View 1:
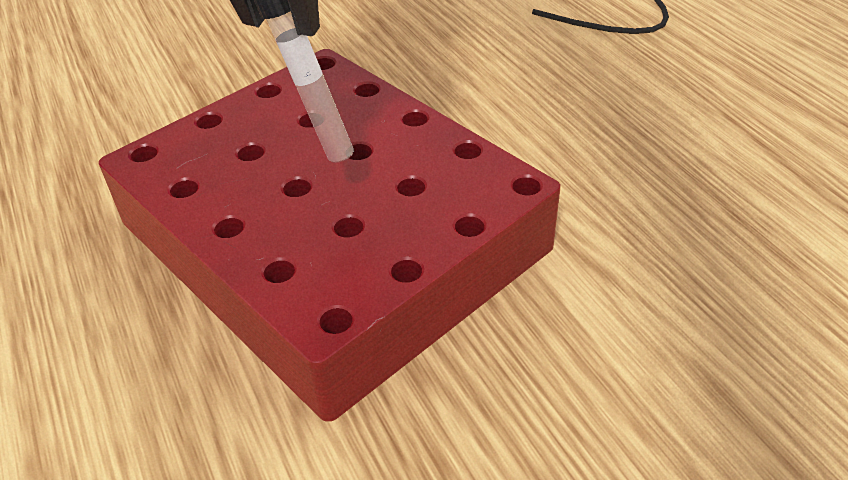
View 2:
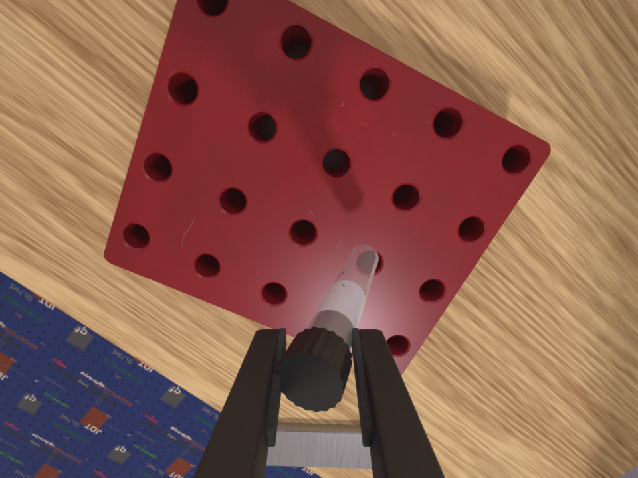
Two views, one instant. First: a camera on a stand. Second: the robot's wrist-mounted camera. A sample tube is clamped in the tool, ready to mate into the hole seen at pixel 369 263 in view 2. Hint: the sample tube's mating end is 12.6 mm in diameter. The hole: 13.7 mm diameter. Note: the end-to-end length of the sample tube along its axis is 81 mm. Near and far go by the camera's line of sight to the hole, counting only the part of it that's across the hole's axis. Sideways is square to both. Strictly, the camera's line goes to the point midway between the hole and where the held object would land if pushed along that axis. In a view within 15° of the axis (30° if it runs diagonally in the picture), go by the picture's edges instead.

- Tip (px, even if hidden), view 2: (364, 256)
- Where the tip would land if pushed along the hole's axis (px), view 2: (357, 237)
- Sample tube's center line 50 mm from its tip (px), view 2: (340, 312)
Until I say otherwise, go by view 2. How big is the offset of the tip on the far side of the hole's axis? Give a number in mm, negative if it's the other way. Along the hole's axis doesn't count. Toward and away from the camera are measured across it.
-16.4
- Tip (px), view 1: (341, 155)
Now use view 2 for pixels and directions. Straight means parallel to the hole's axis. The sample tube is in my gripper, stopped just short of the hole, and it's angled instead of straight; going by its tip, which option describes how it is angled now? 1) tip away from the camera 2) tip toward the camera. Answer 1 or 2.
1
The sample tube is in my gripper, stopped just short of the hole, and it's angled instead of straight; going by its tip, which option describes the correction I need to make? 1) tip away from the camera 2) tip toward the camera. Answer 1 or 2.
2
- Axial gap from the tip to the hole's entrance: 28.5 mm
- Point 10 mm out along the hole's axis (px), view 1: (346, 209)
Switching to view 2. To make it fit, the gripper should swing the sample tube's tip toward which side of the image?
Left
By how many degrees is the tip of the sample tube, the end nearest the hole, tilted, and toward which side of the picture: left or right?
14.8° to the right
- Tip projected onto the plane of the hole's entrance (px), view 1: (347, 202)
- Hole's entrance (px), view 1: (348, 225)
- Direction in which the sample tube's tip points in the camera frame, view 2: [0.28, -0.29, 0.92]
